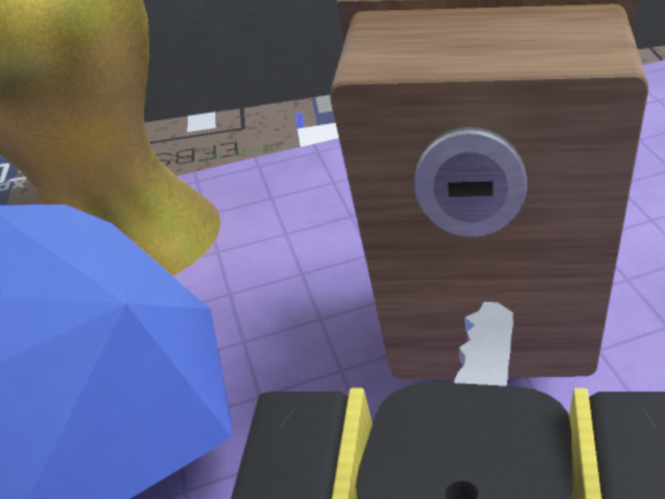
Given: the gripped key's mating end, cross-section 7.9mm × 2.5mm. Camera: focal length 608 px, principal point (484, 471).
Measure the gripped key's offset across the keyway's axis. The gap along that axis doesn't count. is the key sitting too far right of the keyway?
yes
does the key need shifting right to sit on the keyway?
no
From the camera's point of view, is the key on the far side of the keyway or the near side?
The far side
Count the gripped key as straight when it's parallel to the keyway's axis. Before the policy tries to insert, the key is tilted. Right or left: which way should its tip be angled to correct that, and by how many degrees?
Left, 5 degrees
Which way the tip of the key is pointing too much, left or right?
It points too much to the right.
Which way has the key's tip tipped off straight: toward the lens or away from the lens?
Away from the lens, by 10°.
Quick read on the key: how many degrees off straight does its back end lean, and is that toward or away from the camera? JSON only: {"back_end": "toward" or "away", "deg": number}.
{"back_end": "toward", "deg": 10}
